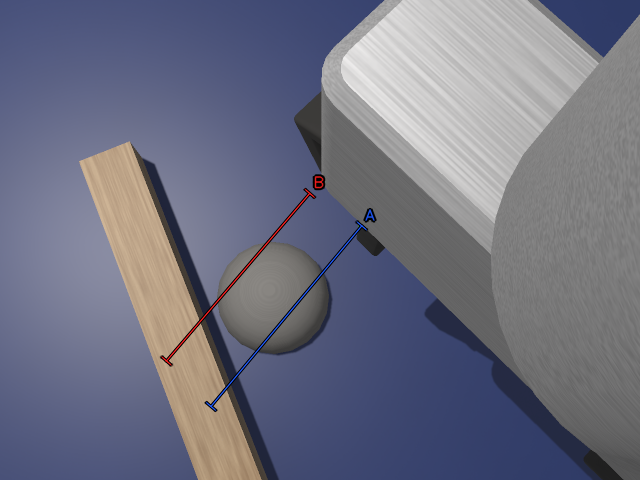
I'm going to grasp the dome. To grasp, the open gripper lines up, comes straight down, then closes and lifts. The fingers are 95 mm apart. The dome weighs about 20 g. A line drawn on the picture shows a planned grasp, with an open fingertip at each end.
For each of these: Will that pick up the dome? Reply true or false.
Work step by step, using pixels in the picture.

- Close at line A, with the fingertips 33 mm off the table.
Open fingertips: [210, 406] and [361, 225]
Way in: clear.
Between the pads: nothing. They close 9 mm short of it.
Answer: false
